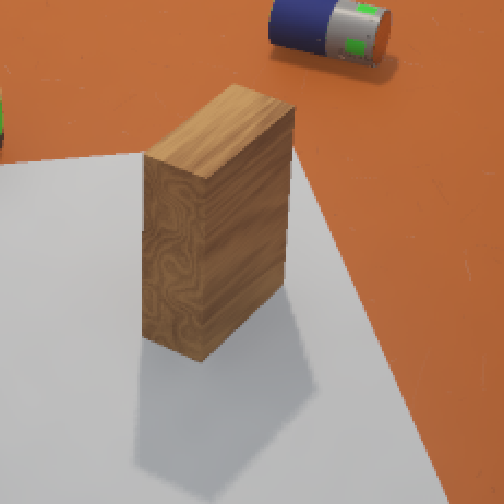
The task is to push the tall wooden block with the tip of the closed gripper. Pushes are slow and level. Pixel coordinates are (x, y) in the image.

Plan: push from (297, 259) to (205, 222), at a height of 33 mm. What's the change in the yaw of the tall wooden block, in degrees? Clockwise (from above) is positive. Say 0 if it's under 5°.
-43
